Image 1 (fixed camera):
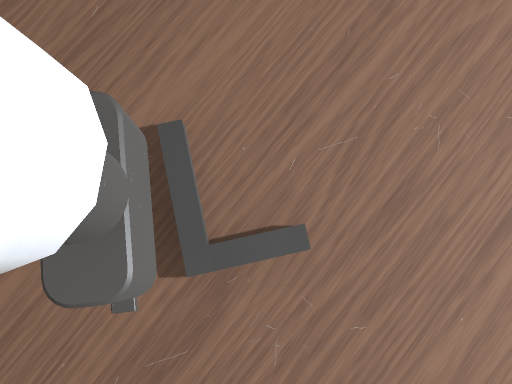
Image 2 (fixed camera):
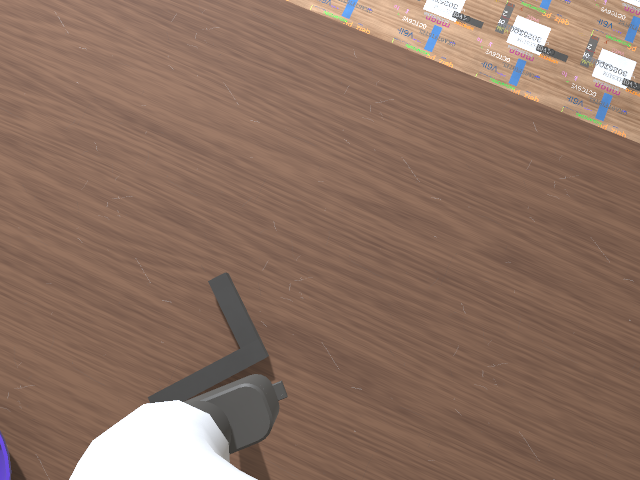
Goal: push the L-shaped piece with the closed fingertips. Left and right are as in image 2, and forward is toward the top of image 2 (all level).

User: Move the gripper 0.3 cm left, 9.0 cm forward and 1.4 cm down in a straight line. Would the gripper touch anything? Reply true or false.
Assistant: true
